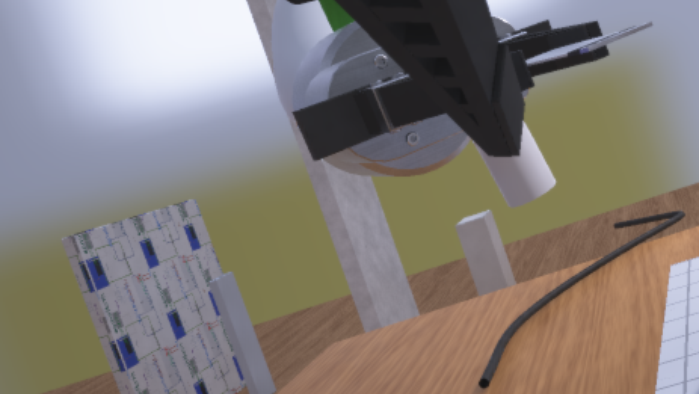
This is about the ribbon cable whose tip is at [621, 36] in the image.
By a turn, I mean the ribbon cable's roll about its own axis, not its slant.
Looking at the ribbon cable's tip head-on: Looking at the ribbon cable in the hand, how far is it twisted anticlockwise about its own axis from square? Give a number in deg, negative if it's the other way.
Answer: 0
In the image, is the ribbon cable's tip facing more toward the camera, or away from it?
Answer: Toward
